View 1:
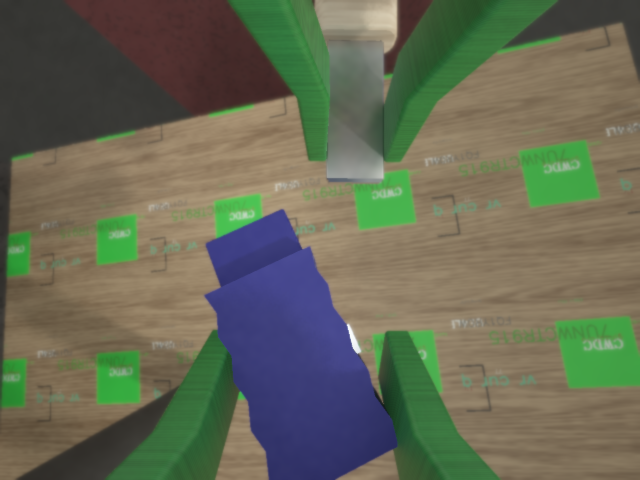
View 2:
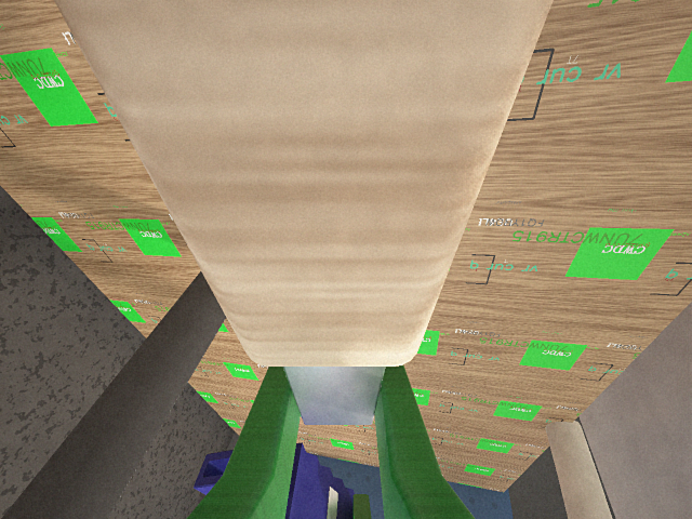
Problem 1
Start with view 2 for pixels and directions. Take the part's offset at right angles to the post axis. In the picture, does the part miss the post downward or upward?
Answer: It misses downward in the picture.
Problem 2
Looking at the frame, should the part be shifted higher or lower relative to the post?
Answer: Higher
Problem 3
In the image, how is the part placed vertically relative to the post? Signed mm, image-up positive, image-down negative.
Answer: -7.3 mm
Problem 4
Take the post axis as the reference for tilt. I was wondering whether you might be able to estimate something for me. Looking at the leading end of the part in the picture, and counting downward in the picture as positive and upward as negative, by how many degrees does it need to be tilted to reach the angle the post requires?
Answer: +13°
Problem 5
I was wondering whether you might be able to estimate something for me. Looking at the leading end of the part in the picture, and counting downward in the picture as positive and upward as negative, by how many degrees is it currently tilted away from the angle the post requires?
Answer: -13°
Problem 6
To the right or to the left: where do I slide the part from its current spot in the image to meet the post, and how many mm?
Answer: To the right, 27.5 mm
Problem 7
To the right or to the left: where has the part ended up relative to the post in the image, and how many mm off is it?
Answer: To the left, 27.5 mm
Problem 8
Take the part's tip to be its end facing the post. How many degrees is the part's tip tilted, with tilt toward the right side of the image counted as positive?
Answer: -25°
